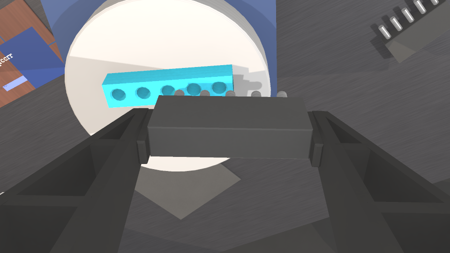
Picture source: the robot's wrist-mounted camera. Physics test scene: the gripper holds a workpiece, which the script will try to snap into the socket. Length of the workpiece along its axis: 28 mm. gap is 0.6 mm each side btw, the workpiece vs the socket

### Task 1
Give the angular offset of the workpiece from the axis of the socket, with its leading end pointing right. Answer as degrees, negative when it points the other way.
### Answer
1
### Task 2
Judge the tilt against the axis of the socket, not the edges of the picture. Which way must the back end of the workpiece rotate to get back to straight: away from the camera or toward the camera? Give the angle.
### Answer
Away from the camera, 6°
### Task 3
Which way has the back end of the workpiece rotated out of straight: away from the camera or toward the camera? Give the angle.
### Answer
Toward the camera, 6°
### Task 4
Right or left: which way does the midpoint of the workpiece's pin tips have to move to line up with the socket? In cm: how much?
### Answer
Left, 1.9 cm
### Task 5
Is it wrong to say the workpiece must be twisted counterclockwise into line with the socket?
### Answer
No
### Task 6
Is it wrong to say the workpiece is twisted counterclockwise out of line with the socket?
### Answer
Yes
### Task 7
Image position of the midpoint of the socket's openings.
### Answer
(168, 92)
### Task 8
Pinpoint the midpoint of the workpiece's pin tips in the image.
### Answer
(230, 94)
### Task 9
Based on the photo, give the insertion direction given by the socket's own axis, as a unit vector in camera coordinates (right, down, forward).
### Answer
[0.01, -0.60, 0.80]
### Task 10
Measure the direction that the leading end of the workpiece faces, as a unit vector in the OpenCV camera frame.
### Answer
[0.02, -0.51, 0.86]
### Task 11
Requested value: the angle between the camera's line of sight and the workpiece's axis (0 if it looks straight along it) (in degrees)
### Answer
26°
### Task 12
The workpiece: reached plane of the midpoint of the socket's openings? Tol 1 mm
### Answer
Yes
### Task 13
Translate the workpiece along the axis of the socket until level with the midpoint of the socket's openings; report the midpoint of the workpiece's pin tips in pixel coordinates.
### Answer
(230, 94)
